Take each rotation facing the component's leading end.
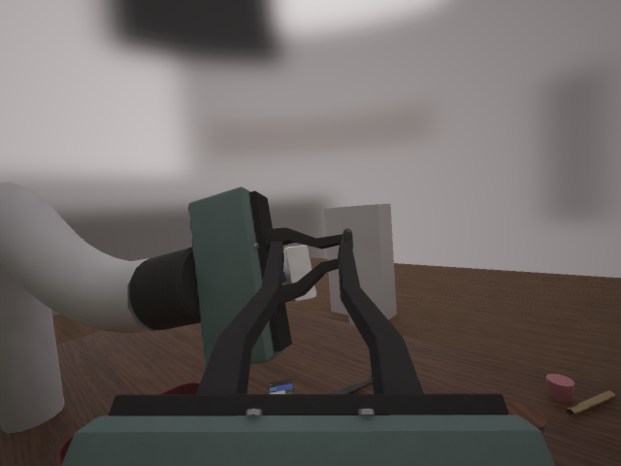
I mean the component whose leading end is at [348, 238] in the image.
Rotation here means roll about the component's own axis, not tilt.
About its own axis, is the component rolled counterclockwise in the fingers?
No

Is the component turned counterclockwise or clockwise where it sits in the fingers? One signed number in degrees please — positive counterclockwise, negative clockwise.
-8

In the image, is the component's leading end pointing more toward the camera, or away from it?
Toward
